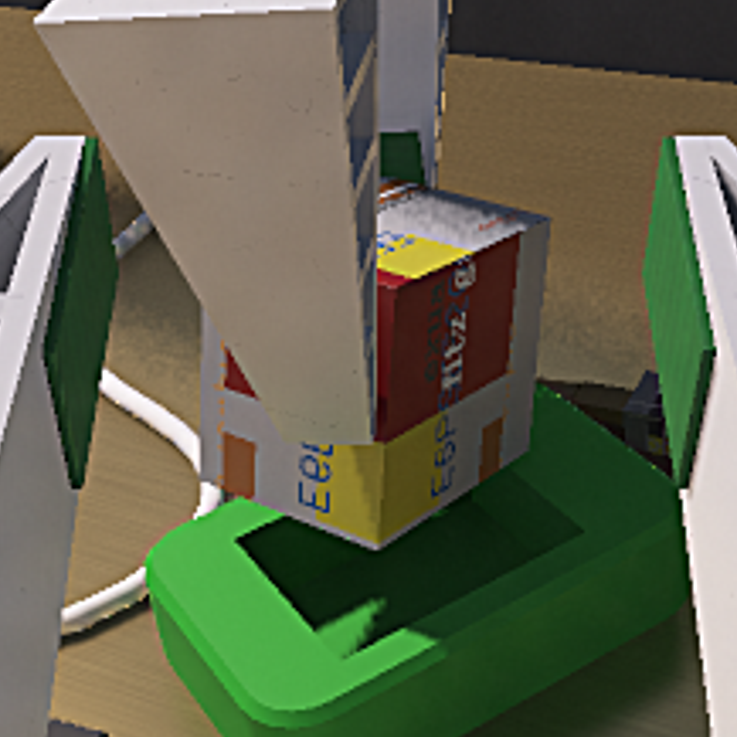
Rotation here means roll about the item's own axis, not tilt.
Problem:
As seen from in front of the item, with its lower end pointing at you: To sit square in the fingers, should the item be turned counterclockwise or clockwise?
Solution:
Clockwise
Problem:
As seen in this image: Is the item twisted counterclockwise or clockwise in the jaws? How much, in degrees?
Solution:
25° clockwise
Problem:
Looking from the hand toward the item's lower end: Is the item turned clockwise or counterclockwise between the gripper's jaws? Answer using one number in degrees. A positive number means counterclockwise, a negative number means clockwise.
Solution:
-25
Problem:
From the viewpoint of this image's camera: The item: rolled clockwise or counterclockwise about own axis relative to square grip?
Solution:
Clockwise
